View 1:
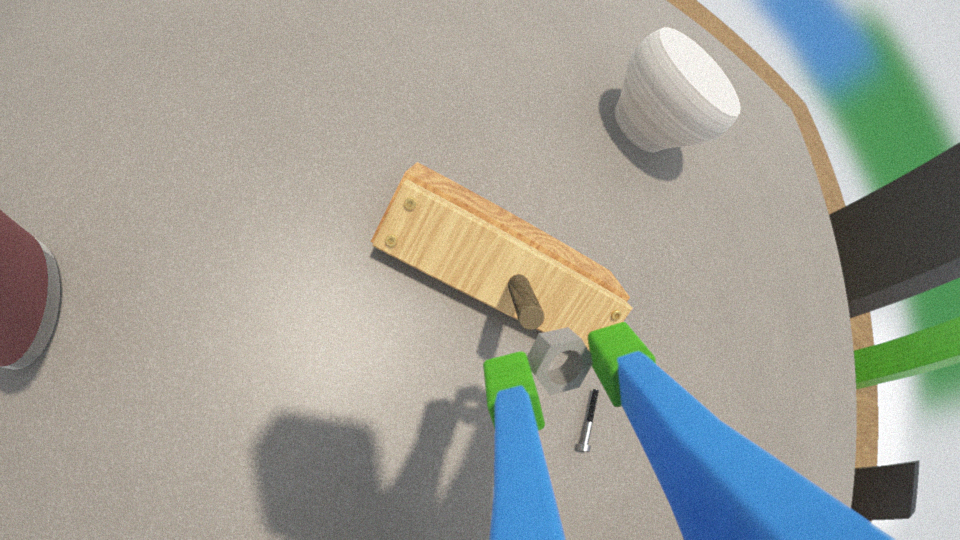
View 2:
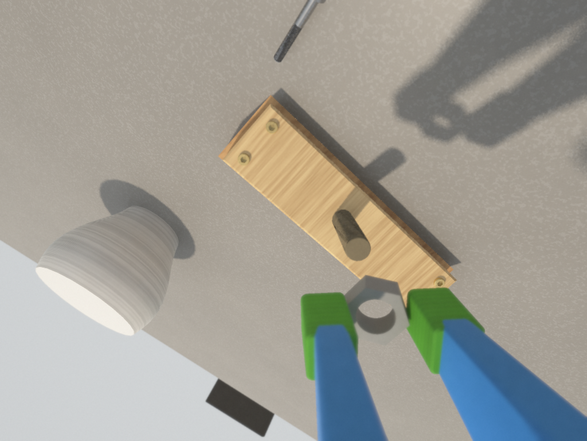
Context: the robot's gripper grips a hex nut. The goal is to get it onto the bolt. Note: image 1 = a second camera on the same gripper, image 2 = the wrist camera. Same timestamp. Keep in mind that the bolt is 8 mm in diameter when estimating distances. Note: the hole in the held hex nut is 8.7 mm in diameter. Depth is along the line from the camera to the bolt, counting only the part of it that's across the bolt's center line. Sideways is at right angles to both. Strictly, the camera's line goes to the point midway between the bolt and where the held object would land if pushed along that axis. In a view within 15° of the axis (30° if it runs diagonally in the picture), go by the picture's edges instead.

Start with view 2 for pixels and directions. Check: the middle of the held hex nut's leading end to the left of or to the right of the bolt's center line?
left
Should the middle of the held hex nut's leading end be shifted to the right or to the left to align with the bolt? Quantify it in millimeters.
right, 2 mm
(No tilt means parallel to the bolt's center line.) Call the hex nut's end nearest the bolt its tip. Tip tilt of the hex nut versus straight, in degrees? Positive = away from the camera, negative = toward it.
+6°
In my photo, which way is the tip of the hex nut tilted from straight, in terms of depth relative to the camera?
Away from the camera
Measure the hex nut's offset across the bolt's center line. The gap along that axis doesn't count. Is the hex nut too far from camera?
Yes
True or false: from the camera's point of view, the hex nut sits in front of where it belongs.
False
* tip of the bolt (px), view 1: (531, 318)
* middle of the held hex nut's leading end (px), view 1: (553, 354)
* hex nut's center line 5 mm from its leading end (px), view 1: (562, 364)
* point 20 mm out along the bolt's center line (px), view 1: (545, 352)
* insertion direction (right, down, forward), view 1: [-0.04, -0.31, 0.95]
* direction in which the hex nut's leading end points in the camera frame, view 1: [-0.26, -0.26, 0.93]
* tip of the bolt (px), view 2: (358, 249)
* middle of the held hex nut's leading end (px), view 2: (375, 301)
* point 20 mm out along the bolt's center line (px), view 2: (374, 280)
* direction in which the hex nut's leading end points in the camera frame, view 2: [0.18, -0.29, 0.94]
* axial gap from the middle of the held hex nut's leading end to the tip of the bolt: 26 mm
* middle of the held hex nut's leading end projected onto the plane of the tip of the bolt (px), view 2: (354, 257)
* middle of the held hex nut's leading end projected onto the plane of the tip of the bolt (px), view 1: (534, 309)
